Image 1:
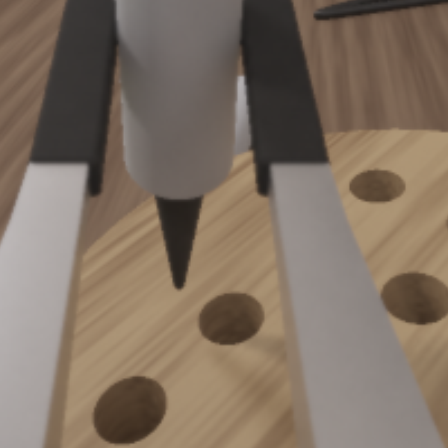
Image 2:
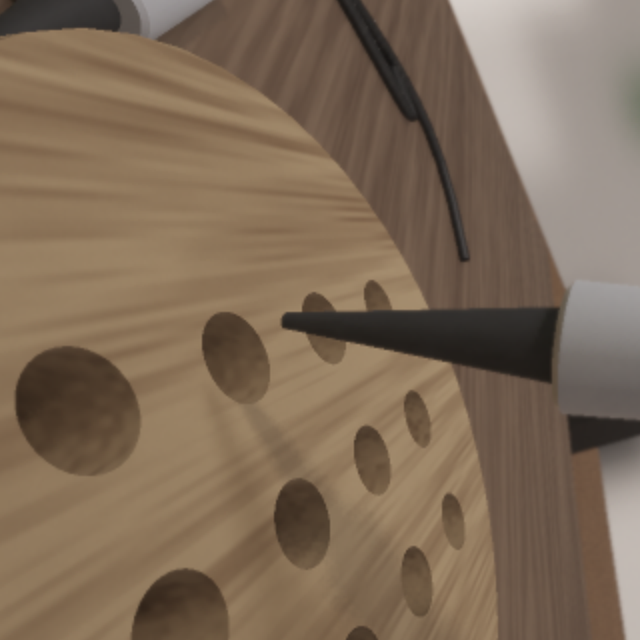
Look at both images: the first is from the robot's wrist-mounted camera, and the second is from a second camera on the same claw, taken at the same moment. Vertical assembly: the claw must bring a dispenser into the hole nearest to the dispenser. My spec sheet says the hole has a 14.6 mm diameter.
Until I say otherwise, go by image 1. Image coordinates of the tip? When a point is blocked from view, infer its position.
(179, 284)
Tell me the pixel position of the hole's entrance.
(231, 317)
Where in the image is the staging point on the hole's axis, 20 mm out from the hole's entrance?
(215, 237)
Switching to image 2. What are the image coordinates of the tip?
(285, 320)
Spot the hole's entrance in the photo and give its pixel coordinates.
(238, 357)
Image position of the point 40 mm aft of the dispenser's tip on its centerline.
(577, 347)
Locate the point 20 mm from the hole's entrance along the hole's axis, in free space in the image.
(376, 324)
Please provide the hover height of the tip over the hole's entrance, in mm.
12.4 mm
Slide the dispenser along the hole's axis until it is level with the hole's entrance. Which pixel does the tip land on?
(189, 343)
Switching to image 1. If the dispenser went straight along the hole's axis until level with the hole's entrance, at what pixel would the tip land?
(189, 334)
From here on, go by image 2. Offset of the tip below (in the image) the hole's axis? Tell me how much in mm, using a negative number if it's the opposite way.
-3.7
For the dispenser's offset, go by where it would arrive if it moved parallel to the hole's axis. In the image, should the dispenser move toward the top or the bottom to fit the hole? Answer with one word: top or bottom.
bottom
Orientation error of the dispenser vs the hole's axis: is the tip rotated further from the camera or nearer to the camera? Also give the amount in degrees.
Further, 3.3°
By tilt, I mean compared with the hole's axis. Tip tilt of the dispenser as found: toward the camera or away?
As found, the tip is tilted 3.3° away from the camera.
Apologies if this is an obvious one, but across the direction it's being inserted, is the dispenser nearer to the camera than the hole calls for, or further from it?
nearer
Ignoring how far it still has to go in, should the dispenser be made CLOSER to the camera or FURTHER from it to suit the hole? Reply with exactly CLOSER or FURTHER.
FURTHER
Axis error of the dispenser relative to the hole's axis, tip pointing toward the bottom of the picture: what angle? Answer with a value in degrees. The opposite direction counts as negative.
-20.0
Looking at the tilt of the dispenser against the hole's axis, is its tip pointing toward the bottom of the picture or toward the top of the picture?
Up
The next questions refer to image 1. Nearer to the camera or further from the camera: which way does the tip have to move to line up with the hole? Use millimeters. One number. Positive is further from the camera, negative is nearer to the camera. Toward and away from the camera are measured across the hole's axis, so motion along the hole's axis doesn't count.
1.6
